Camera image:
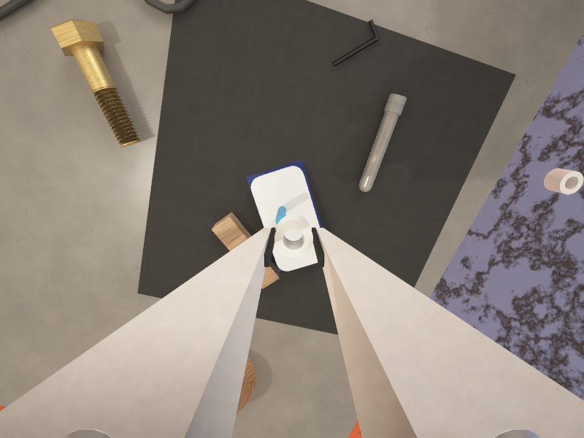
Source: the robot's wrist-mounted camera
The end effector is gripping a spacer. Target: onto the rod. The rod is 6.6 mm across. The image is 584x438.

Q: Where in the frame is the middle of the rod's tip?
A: [280, 220]
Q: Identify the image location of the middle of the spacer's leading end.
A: [293, 231]
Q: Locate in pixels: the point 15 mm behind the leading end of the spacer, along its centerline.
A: [293, 239]
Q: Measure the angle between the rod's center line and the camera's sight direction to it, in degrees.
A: 13 degrees
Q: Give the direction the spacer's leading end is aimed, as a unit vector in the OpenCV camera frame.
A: [0.00, -0.21, 0.98]
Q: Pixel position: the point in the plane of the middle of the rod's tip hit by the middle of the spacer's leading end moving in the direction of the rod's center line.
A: [293, 216]
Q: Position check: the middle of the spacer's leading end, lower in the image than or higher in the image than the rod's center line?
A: Higher
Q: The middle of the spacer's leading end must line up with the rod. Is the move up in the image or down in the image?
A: Down
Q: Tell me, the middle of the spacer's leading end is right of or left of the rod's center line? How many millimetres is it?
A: Right, 9 mm
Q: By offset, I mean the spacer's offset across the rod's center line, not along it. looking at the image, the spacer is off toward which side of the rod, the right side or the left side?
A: the right side
